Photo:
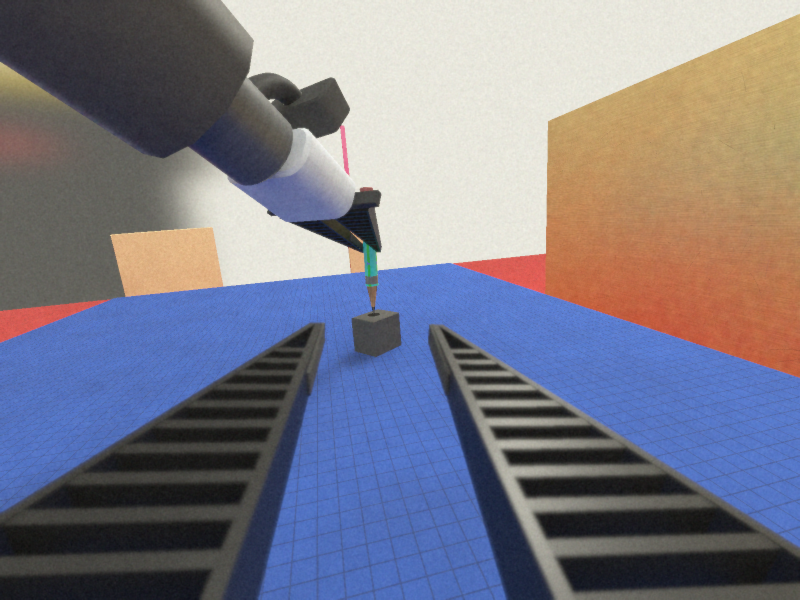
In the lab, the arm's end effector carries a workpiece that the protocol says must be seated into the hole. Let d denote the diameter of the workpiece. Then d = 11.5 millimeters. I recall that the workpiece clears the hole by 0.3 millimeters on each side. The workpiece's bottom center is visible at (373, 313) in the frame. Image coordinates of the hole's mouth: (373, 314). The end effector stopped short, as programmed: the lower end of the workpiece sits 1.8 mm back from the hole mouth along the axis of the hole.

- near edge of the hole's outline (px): (373, 316)
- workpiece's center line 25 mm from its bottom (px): (372, 286)
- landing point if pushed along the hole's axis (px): (373, 315)
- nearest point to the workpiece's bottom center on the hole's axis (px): (373, 312)
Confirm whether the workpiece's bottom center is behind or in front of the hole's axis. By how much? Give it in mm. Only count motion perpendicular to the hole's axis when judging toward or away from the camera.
Unclear from this view: somewhere between 10.0 mm in front and 5.0 mm behind. A closer look or another angle would help.
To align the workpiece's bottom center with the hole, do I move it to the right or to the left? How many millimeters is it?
0.1 mm left
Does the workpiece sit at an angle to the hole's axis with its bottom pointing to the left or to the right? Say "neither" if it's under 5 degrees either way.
neither
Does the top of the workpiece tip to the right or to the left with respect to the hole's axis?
right
